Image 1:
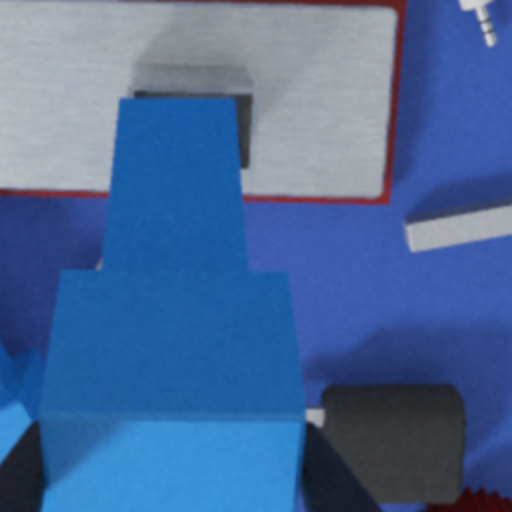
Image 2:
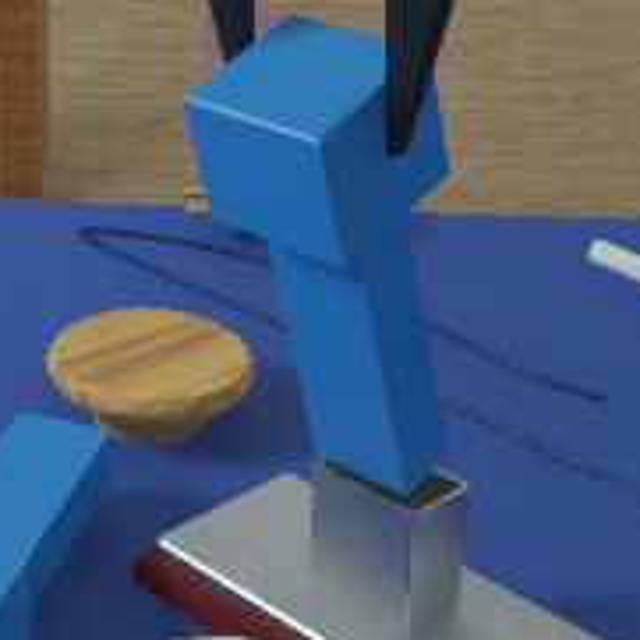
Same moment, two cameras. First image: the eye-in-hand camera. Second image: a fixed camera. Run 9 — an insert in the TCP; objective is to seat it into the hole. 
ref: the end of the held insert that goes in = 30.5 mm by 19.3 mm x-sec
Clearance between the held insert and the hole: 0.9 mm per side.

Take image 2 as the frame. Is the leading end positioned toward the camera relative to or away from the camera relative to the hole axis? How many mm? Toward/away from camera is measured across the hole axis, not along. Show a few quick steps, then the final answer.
Leading end at [381, 453], hole at [390, 474]
Gap along the axis ≈ 4.3 mm
Pushed straight in, it lands at [380, 466]
Its miss has a component of 6.1 px away from the camera
Scale that way ≈ 1.87 px/mm
Offset = 6.1 / 1.87 = 3.3 mm
Answer: away, 3.3 mm
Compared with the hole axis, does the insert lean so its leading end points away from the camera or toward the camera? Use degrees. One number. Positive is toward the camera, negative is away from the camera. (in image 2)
-14
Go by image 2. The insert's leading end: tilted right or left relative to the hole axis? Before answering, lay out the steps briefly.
Leading end at [381, 453]
50 mm back along its center line: [353, 316]
If it were straight, that would be at [393, 291]
The difference has a component of 37.6 px left
At about 3.89 px/mm, that's 37.6 / 3.89 = 9.7 mm
Its tail end leans asin(9.7 / 50) = 11° that way, so its leading end points right
Answer: right
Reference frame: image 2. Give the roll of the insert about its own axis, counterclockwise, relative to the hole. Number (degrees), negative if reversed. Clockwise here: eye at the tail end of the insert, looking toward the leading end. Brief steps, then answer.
Across its leading end, its midline runs from [337, 432] to [427, 474]
Matched to the hole, that would run from [338, 432] to [426, 475]
So it's rolled about 2° counterclockwise
Answer: +2
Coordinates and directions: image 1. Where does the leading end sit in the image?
[176, 129]
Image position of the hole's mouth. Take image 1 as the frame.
[192, 130]
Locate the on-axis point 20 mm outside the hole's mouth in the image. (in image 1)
[194, 146]
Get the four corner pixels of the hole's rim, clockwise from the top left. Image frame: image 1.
[133, 90], [253, 93], [249, 169], [132, 166]
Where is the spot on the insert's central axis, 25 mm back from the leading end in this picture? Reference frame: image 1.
[176, 179]
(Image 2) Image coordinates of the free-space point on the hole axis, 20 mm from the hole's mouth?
[395, 411]
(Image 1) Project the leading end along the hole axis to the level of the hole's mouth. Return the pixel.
[176, 126]
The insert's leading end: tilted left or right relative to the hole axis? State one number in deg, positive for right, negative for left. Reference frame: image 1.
+1
